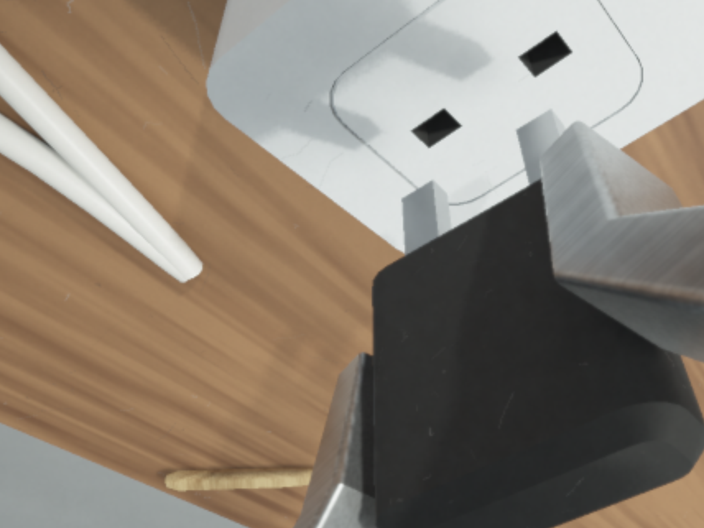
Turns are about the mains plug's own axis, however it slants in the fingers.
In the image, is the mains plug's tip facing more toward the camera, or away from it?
Away
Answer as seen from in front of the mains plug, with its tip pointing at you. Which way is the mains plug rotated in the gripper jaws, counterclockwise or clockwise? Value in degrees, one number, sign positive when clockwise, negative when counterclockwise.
-18
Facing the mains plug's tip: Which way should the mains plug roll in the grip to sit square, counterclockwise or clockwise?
Clockwise
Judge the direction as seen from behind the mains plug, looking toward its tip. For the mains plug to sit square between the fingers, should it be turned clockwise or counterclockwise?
Counterclockwise
